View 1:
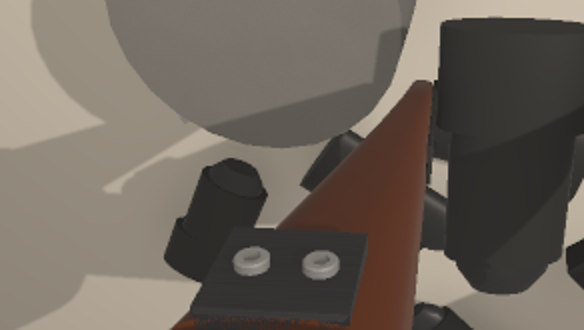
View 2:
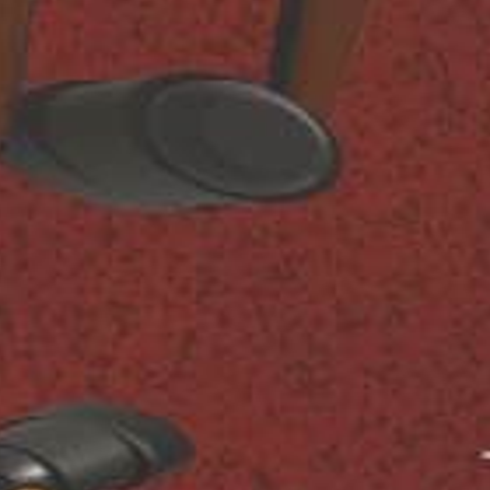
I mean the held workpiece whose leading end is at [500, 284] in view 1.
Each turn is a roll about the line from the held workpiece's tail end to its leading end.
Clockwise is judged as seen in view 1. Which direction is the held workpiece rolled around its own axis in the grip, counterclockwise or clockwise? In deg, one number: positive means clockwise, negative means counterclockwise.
-5
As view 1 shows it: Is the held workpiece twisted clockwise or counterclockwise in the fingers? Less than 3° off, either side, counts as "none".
Counterclockwise
